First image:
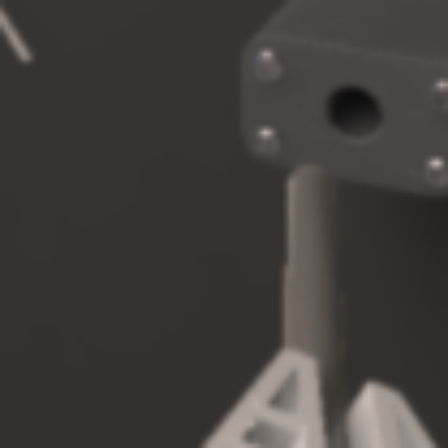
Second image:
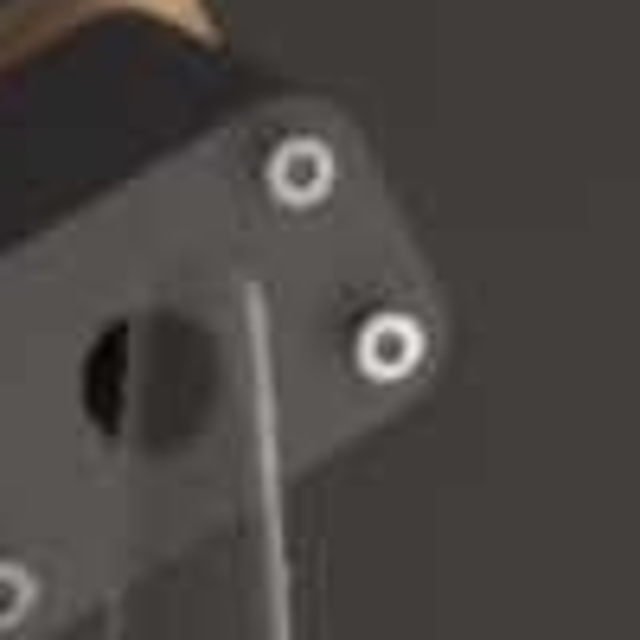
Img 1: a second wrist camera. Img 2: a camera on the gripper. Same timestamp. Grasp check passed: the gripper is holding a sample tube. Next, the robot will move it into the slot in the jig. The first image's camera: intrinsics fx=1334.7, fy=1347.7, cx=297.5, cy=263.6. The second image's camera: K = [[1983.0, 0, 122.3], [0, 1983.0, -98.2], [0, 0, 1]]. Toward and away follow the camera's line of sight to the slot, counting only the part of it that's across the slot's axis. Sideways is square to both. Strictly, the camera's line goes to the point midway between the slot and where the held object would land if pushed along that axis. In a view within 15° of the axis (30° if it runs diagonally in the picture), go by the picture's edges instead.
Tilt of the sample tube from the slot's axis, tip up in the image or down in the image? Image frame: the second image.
up

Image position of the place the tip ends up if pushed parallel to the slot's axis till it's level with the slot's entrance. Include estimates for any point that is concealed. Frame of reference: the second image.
(141, 259)

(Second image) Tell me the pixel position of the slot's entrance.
(151, 380)

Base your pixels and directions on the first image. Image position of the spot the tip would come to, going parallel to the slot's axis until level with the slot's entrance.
(334, 151)

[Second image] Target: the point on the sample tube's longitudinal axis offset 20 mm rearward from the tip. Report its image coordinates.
(197, 477)

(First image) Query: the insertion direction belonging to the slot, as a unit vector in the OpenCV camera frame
[0.33, -0.51, 0.79]

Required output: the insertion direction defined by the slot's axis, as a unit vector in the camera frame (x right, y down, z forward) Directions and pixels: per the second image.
[-0.27, -0.09, 0.96]

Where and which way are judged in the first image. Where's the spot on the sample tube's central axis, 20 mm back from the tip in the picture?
(313, 249)

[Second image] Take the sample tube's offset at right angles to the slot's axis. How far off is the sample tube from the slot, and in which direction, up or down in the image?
8 mm up

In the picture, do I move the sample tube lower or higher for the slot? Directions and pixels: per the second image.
Move it lower in the picture.

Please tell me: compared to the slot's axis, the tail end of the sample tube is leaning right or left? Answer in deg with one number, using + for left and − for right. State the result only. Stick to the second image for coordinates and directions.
18

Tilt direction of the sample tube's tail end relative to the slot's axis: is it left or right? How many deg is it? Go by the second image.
18° left

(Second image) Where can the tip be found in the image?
(196, 311)

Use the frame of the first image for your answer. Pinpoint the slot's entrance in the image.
(354, 114)

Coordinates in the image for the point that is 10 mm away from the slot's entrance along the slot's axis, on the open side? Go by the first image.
(336, 140)

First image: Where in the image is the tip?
(312, 183)
